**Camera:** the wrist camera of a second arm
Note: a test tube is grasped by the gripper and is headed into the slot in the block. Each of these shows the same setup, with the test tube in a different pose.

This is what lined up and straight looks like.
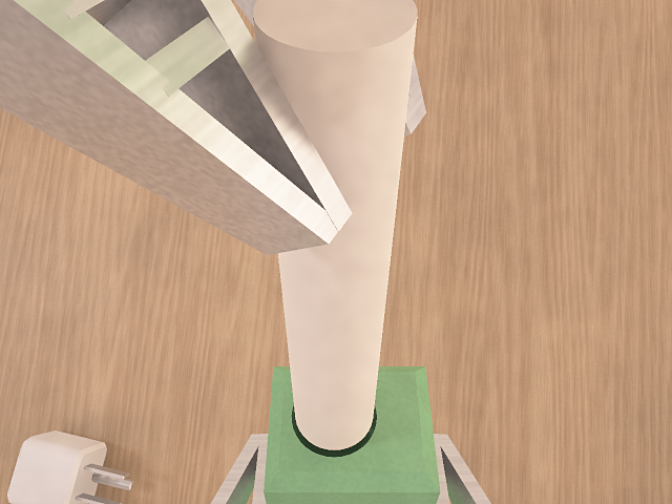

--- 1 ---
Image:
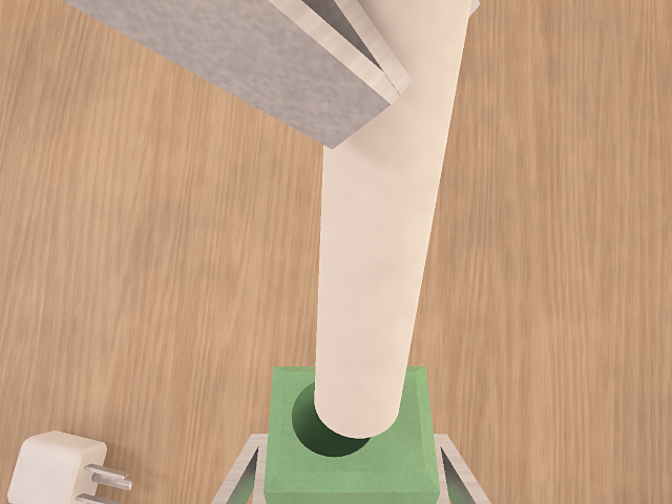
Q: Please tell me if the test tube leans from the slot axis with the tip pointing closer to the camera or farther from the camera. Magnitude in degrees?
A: 10° closer
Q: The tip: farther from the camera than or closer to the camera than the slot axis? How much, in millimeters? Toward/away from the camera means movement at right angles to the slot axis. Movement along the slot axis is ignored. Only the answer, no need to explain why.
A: 2 mm closer
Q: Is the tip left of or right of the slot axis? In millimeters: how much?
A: 4 mm right
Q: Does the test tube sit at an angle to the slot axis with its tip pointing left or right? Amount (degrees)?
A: 2° left

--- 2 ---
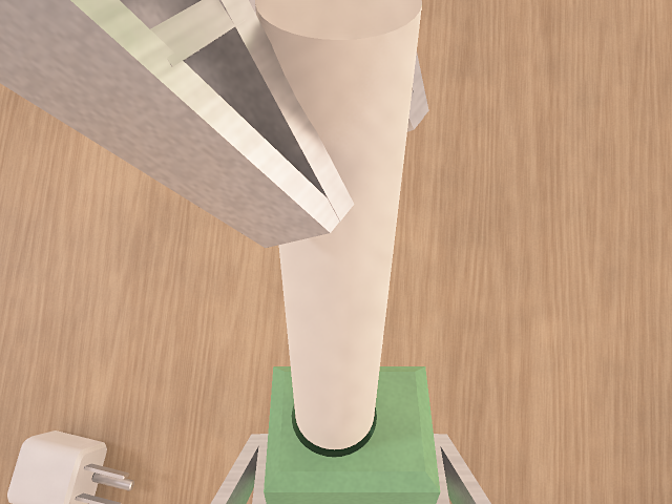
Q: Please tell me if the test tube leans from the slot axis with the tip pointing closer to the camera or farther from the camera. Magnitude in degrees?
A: 0°
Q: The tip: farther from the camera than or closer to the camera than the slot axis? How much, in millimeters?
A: 0 mm
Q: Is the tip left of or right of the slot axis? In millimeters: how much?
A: 0 mm
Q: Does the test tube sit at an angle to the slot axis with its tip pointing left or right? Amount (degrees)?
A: 0°

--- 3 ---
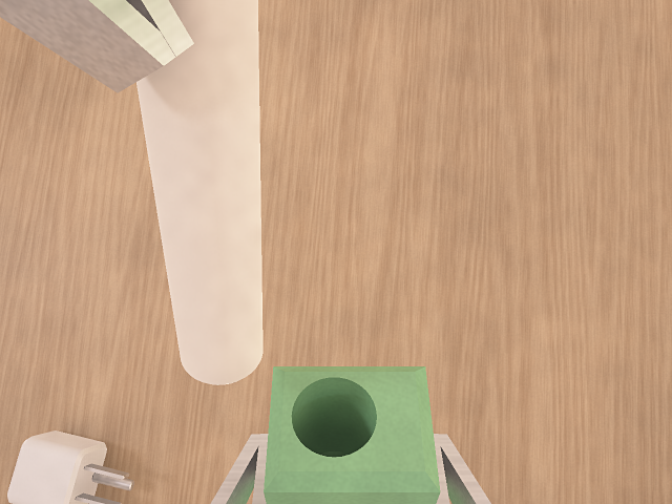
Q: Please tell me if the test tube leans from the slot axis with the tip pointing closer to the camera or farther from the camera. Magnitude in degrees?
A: 6° closer
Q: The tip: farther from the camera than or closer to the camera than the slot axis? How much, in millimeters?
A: 8 mm farther
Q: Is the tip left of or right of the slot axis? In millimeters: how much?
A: 17 mm left
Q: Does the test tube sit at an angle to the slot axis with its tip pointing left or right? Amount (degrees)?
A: 5° left
